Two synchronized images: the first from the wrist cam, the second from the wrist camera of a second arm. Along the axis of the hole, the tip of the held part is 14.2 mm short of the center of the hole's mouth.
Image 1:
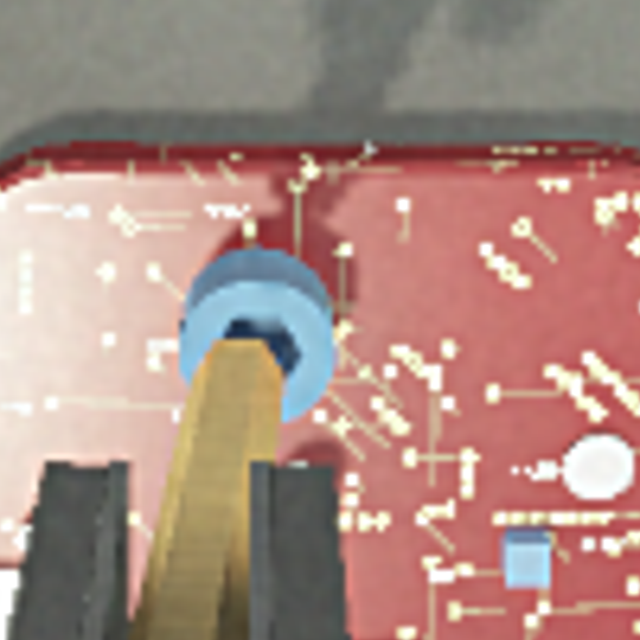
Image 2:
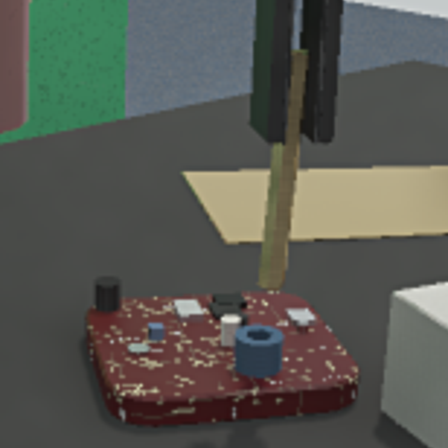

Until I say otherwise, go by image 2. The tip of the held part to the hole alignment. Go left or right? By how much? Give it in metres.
left, 0.002 m

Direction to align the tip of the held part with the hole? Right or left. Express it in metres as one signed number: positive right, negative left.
-0.002

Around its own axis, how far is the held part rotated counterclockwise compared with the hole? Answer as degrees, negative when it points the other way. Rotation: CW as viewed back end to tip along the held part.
0

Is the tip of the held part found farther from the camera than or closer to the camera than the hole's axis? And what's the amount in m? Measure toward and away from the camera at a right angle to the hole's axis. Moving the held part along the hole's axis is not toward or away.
closer, 0.003 m

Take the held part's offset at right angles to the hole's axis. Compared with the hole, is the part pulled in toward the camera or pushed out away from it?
Pulled in

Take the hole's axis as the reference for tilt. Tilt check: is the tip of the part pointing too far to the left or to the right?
left

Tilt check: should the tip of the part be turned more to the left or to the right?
right
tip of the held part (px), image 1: [239, 375]
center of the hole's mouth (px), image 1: [256, 354]
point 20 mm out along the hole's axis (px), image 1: [256, 448]
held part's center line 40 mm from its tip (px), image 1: [195, 612]
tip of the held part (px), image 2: [270, 286]
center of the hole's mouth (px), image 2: [259, 334]
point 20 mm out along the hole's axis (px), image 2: [263, 259]
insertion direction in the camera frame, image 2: [-0.07, 0.97, 0.23]
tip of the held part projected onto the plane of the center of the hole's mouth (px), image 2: [267, 340]
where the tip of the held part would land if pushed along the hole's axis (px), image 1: [240, 313]

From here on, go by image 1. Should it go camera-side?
No.

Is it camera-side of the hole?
Yes.

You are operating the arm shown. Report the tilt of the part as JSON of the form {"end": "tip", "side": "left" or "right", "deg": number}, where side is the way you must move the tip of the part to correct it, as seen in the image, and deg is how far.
{"end": "tip", "side": "left", "deg": 3}

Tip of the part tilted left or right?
Right
